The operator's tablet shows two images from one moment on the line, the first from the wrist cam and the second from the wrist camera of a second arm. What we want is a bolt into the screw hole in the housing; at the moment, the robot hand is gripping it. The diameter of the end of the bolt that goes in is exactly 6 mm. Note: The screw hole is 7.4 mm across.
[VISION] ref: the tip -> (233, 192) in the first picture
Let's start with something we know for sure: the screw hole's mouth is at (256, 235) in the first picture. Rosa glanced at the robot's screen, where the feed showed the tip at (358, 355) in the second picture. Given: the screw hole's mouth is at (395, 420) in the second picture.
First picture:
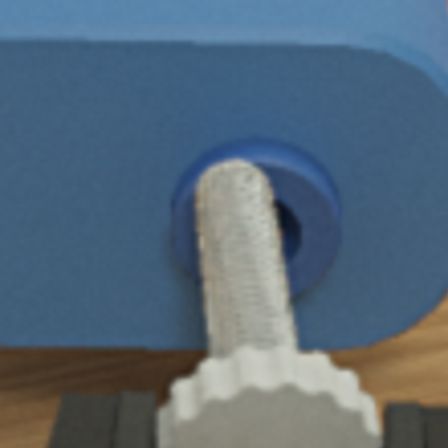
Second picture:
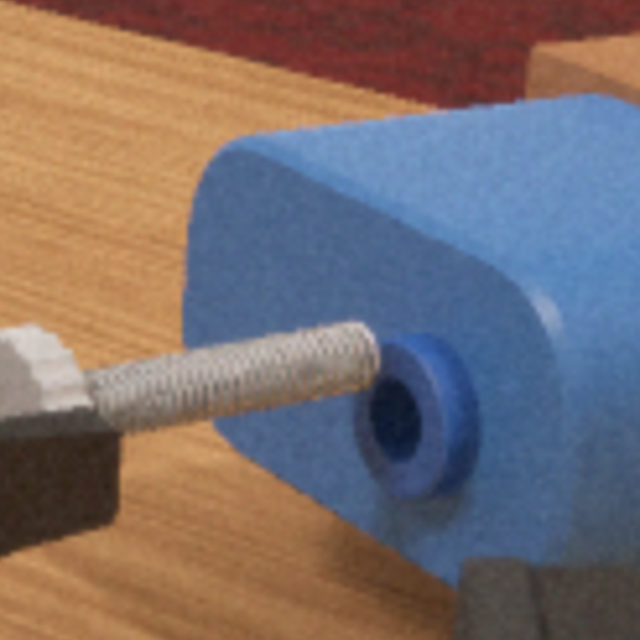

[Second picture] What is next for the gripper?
Tilt the bolt's back end 4° away from the camera, pivoting on its tip. Shift the bolt 5.9 mm down in the image and 0.5 mm away from the camera. Then push it straight in.
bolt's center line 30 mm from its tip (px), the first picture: (263, 423)
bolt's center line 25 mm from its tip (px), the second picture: (113, 402)
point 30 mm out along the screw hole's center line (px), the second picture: (88, 474)
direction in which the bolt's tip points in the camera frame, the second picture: [0.83, -0.17, 0.53]
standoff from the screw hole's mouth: 3.0 mm
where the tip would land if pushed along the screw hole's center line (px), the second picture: (387, 350)
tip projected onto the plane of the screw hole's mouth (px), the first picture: (233, 174)
